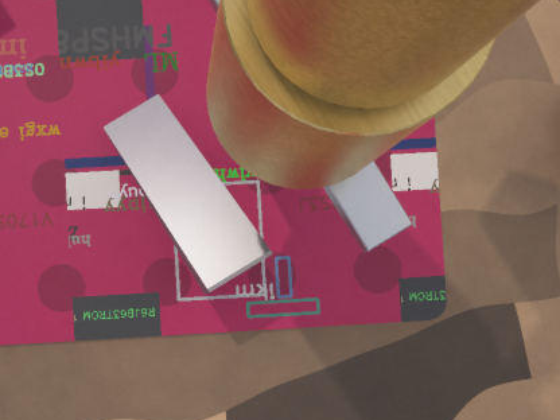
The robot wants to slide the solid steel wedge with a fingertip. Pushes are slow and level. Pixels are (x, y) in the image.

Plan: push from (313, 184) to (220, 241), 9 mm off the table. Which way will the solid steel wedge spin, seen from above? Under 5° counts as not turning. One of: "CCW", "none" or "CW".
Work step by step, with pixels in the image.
In the image, it goes mostly left.
The center of mass is at (197, 214).
The push's line passes below the center of mass.
Pushing left, below the center of mass, turns it clockwise.
Answer: CW
